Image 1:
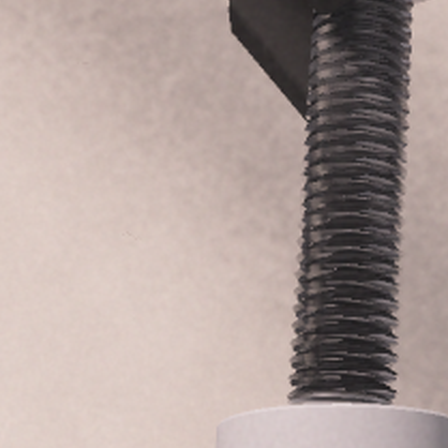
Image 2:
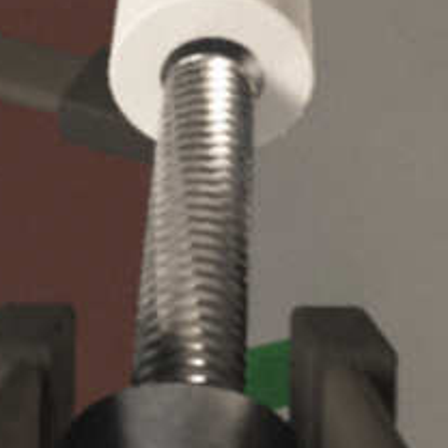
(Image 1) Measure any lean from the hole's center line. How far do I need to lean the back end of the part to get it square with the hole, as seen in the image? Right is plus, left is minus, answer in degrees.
-3.1°
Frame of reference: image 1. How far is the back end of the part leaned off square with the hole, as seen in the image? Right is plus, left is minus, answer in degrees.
3.1°
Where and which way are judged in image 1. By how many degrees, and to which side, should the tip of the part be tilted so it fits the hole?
3.1° to the right
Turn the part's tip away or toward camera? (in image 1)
toward
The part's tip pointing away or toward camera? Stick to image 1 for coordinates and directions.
away
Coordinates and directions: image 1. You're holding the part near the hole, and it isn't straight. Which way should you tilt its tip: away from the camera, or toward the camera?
toward
